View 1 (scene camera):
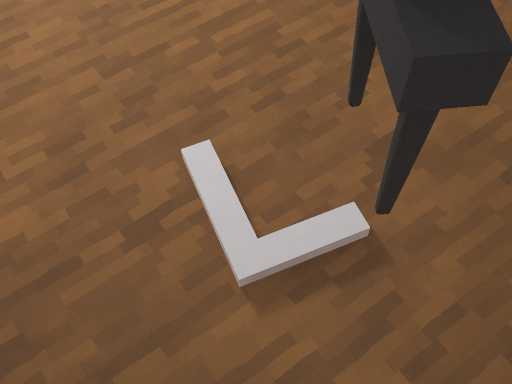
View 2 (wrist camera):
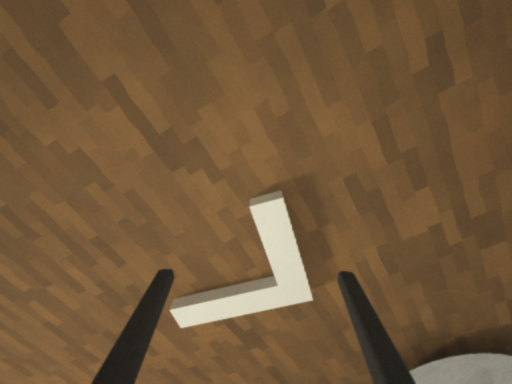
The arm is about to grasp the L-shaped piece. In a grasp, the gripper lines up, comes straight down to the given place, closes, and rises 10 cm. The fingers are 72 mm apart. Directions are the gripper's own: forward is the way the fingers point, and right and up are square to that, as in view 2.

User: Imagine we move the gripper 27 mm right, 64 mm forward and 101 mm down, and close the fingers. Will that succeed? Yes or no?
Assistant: No

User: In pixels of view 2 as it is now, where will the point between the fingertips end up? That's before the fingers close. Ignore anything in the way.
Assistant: (288, 314)

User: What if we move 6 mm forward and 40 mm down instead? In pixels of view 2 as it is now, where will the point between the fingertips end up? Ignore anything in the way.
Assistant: (255, 324)

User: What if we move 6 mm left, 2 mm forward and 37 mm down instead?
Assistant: (243, 327)

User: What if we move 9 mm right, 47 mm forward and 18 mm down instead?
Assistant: (270, 243)
